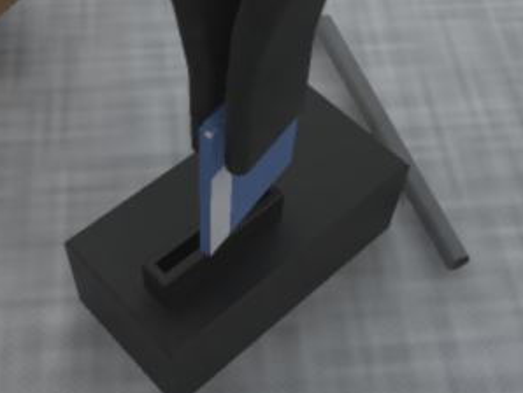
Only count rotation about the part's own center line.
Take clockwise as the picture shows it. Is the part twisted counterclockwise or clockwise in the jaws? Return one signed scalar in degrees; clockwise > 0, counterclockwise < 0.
0
